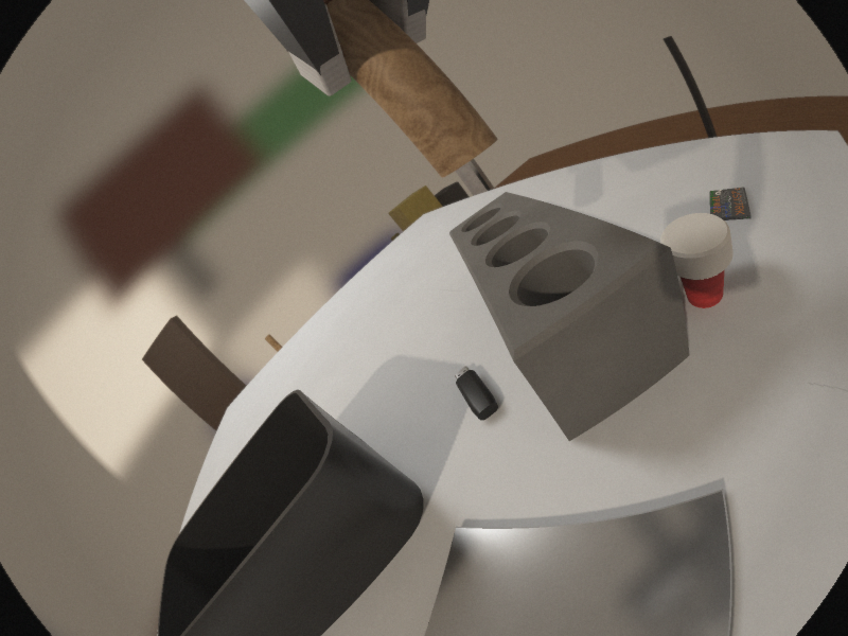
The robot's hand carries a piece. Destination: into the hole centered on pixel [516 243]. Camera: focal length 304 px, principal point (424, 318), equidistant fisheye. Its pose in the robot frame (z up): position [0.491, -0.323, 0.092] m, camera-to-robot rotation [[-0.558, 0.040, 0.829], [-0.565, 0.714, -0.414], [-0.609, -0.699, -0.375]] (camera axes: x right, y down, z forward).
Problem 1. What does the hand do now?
Move the piece 3.4 mm left and 13.9 mm to the far side. Then guide it straight in.

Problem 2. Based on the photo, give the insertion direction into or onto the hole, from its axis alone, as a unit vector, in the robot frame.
[0.00, 0.00, -1.00]

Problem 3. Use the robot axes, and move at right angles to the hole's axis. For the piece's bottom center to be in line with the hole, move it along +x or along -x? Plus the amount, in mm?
+x, 11.3 mm

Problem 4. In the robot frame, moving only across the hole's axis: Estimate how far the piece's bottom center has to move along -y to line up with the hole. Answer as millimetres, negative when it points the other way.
8.8

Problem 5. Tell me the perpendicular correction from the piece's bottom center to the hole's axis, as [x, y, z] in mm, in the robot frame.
[11.3, -8.8, 0.0]

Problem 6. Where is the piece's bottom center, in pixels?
(469, 157)

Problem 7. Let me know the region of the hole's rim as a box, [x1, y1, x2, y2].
[489, 224, 545, 264]

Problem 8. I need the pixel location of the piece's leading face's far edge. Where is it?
(467, 155)

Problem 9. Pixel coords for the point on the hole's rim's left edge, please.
(489, 260)

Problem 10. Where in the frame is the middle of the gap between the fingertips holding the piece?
(363, 52)

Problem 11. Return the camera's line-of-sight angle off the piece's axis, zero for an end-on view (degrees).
85 deg

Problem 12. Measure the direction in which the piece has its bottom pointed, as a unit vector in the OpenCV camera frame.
[0.62, 0.68, 0.39]

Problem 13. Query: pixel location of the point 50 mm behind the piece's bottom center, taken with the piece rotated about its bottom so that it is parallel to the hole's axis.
(376, 49)

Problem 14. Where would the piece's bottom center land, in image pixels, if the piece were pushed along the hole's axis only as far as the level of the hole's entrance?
(531, 250)
